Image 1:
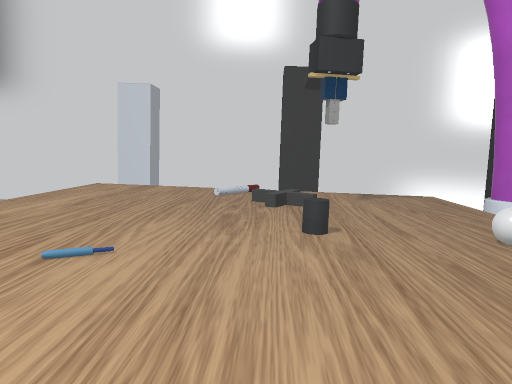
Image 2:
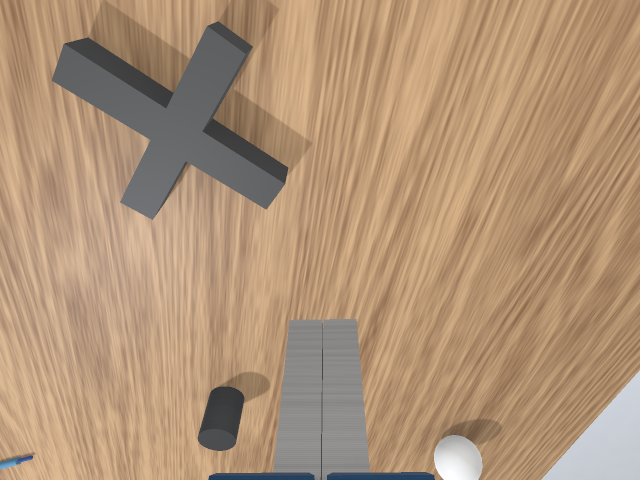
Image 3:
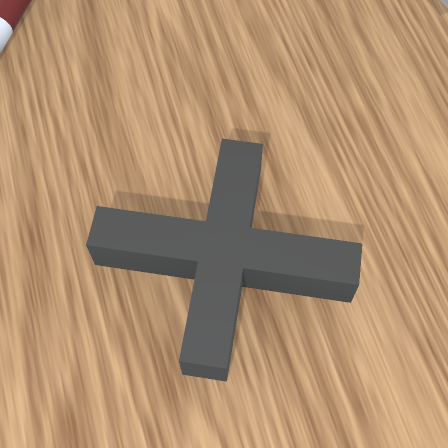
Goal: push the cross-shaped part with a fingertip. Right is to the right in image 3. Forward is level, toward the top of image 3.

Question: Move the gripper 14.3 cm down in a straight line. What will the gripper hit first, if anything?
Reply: Nothing
